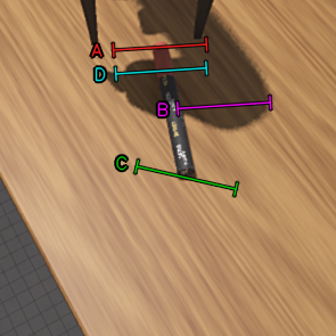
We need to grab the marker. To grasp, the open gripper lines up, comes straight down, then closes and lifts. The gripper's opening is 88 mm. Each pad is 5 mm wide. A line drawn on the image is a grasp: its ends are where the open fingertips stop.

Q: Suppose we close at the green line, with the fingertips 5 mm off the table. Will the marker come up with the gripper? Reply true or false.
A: false
